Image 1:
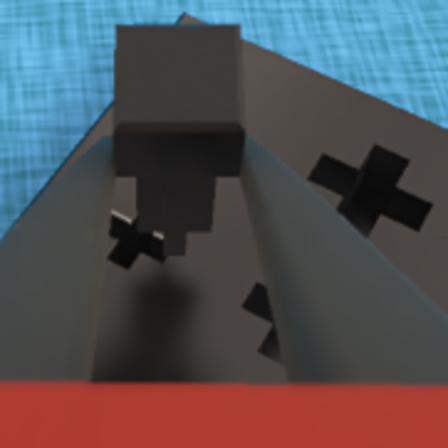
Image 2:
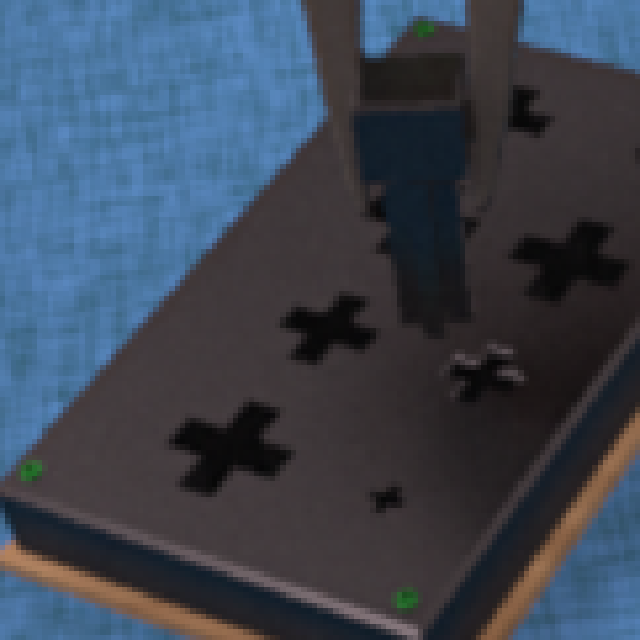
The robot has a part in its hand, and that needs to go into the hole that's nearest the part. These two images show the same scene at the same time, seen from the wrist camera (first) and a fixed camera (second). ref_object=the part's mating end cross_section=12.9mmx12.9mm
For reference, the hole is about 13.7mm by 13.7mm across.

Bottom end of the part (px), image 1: [174, 223]
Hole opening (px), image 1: [135, 236]
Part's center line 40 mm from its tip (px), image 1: [177, 104]
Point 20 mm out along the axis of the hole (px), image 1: [141, 171]
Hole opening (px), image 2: [481, 375]
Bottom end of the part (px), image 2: [437, 319]
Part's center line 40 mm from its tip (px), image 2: [413, 123]
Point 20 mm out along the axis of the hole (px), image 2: [463, 293]
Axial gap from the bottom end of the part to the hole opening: 11 mm
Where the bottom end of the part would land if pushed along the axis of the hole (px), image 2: [447, 362]
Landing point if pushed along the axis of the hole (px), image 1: [169, 256]
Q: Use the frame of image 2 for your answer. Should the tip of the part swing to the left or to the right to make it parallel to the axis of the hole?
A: Right
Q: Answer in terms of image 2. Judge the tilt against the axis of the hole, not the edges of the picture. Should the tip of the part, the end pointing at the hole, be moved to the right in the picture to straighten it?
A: Yes
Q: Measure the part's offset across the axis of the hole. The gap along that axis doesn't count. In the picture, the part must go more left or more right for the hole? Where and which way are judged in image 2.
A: More right
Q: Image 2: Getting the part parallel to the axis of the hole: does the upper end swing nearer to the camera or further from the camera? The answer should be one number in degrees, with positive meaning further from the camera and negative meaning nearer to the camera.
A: -8
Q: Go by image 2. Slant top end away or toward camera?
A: toward
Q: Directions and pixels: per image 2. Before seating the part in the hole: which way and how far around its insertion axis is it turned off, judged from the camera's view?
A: counterclockwise 30°
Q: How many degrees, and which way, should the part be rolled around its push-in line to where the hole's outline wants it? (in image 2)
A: 30° clockwise.
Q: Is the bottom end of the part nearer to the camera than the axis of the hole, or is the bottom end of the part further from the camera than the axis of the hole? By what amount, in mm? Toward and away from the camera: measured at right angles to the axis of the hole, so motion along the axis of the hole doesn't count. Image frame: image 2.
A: Further, 5 mm
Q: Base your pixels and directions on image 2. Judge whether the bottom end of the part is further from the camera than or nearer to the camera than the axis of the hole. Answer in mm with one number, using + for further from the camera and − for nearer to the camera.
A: +5
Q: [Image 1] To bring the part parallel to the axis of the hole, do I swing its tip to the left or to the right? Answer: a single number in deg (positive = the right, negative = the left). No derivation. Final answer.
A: -3
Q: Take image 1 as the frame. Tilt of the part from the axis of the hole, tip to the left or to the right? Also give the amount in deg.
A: Right, 3°
